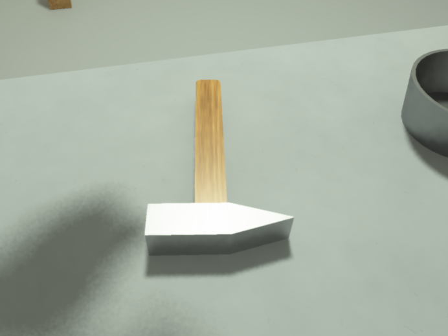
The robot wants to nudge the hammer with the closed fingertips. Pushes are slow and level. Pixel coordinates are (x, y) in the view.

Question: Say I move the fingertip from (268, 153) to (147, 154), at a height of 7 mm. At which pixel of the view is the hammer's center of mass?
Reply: (206, 219)

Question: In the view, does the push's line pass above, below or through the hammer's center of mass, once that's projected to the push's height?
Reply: Above it

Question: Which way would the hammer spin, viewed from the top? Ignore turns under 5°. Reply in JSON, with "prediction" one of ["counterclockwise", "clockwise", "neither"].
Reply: {"prediction": "counterclockwise"}
